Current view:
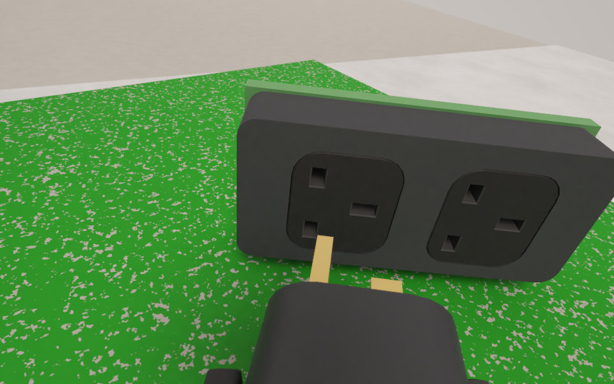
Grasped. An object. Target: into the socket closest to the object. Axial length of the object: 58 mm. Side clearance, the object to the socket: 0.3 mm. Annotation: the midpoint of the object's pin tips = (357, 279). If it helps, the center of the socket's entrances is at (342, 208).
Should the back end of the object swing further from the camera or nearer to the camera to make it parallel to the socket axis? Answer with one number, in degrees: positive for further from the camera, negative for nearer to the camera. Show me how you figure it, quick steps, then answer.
If it were straight, the object would be seen about 49° from end-on
It's seen about 46° from end-on
Its back end leans 49 - 46 = 3° nearer to the camera, so its leading end points further from the camera
Answer: 3
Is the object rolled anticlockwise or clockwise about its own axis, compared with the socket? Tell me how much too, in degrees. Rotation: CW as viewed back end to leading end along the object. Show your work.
Across its leading end, its midline runs from (315, 273) to (400, 285)
Matched to the socket, that would run from (315, 271) to (399, 287)
So it's rolled about 4° anticlockwise
Answer: 4° anticlockwise
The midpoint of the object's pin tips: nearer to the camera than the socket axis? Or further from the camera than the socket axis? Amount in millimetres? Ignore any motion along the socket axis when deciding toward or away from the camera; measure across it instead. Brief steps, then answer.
Leading end at (357, 279), socket at (342, 208)
Gap along the axis ≈ 30.9 mm
Pushed straight in, it lands at (349, 208)
Its miss has a component of 1.3 px further from the camera
Scale that way ≈ 2.34 px/mm
Offset = 1.3 / 2.34 = 0.6 mm
Answer: 0.6 mm further
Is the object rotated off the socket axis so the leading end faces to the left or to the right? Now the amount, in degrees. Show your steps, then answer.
Leading end at (357, 279)
20 mm back along its center line: (354, 344)
If it were straight, that would be at (364, 347)
The difference has a component of 9.6 px to the left
At about 4.43 px/mm, that's 9.6 / 4.43 = 2.2 mm
Its back end leans asin(2.2 / 20) = 6° that way, so its leading end points to the right
Answer: 6° right
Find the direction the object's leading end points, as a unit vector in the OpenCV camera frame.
[0.14, -0.54, 0.83]
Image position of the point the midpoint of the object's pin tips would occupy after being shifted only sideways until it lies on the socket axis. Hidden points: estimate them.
(348, 278)
